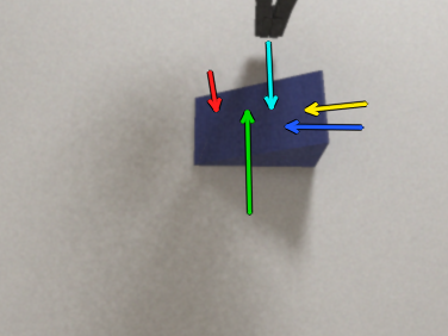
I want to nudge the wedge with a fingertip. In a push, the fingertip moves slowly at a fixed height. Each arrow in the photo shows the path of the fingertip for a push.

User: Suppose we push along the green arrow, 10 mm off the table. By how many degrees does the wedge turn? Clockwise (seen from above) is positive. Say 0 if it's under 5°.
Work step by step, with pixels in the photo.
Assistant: The push goes from [249, 212] to [247, 112].
In the photo, it goes mostly up.
The center of mass is at [273, 123].
The push's line passes left of the center of mass.
Pushing up, left of the center of mass, turns it clockwise.
Answer: 37
